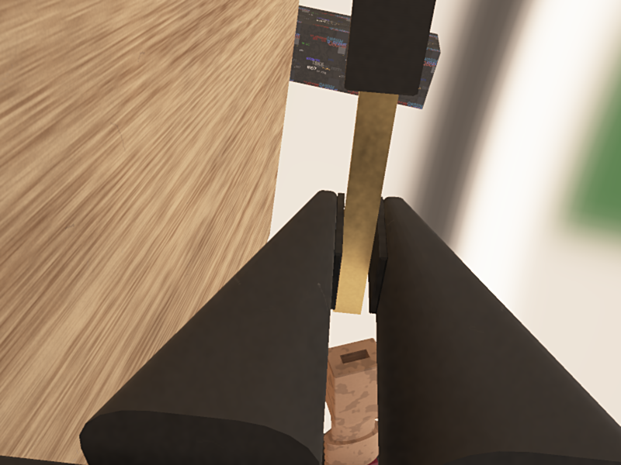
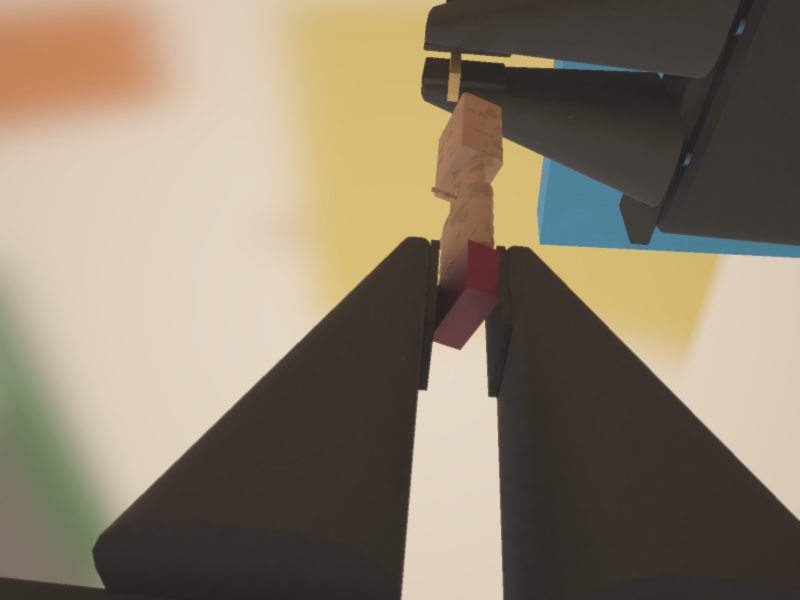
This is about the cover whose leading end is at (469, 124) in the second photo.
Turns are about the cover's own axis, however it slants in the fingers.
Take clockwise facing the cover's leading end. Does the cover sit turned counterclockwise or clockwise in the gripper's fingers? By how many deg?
counterclockwise, 19.5°
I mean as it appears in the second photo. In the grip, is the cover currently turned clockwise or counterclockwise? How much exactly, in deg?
clockwise, 19.5°
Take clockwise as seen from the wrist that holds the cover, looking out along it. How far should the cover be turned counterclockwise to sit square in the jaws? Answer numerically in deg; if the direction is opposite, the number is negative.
19.5
